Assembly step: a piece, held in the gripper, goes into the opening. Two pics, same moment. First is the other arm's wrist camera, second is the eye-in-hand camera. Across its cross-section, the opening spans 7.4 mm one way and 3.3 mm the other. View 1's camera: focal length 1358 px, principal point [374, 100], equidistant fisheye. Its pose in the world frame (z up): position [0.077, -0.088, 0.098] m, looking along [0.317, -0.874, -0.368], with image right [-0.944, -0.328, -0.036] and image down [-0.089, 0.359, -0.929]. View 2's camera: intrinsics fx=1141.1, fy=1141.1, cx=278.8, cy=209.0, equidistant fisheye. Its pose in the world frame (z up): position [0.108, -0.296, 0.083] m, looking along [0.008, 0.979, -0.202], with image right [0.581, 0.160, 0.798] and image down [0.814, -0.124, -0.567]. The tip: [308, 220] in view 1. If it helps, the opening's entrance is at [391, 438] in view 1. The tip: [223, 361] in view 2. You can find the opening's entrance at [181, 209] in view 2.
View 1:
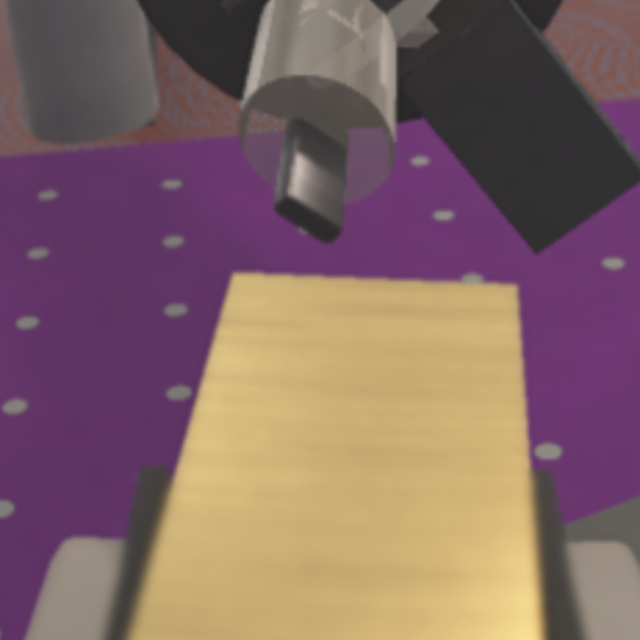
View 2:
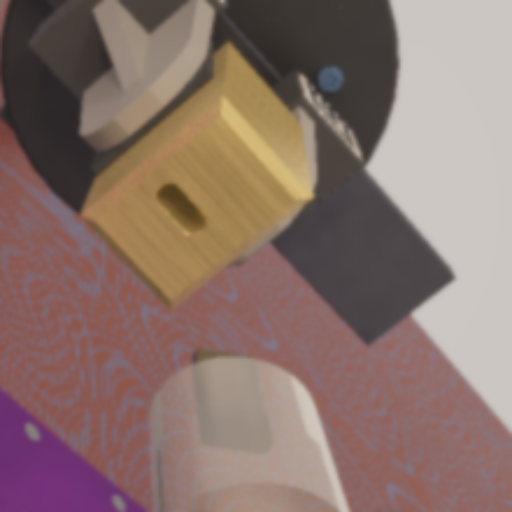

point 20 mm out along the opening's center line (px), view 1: [402, 287]
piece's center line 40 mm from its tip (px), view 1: [329, 22]
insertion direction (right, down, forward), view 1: [-0.05, 0.39, -0.92]
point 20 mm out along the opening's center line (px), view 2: [170, 269]
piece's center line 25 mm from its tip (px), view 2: [245, 487]
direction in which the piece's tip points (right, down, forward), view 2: [-0.12, -0.30, 0.95]
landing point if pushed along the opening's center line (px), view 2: [228, 254]
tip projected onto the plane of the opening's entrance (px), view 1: [265, 426]
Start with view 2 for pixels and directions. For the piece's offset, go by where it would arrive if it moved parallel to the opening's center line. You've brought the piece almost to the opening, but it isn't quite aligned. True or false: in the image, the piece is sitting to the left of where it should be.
False
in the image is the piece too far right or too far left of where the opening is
too far right
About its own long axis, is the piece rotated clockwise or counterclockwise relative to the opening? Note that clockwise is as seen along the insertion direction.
counterclockwise
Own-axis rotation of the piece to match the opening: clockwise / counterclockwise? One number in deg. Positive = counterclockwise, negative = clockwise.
-36
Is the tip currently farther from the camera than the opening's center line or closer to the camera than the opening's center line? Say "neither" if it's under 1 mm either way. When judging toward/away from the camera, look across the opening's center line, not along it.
farther
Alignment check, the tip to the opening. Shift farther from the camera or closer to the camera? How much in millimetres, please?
closer, 5 mm
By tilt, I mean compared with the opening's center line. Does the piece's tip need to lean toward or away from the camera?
It needs to lean toward the camera.
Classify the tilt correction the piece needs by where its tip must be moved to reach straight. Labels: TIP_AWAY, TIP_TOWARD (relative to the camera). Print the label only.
TIP_TOWARD
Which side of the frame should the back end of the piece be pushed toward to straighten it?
Left
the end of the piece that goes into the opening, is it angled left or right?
left
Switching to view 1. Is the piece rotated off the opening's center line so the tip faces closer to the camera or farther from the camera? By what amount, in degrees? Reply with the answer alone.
farther, 5 degrees
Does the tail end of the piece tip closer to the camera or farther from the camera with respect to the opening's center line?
closer
